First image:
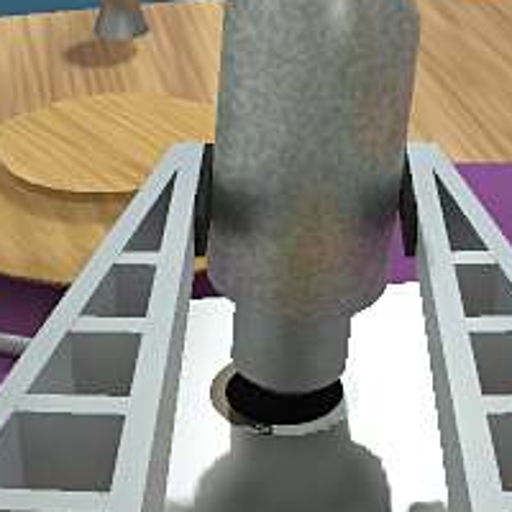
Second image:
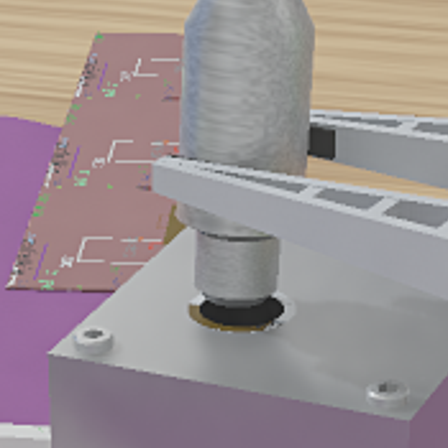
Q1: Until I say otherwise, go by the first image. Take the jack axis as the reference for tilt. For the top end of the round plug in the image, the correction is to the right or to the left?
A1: left

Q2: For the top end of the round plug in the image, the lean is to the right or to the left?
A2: right

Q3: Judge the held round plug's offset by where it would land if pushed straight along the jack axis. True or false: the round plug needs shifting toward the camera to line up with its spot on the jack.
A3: True

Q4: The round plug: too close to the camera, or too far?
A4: Too far
